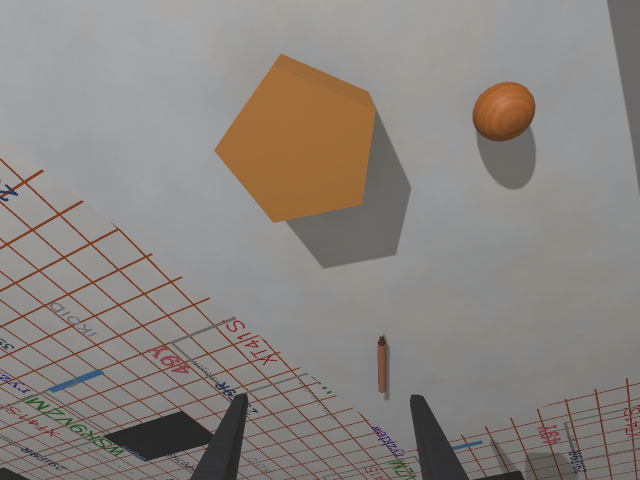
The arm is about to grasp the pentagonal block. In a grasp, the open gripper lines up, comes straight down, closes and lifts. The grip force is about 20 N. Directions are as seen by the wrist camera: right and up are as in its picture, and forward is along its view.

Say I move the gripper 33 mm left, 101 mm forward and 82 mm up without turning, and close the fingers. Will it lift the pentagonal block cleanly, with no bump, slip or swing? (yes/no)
no

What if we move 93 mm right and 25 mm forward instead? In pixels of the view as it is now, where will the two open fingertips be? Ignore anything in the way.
(483, 371) and (620, 371)
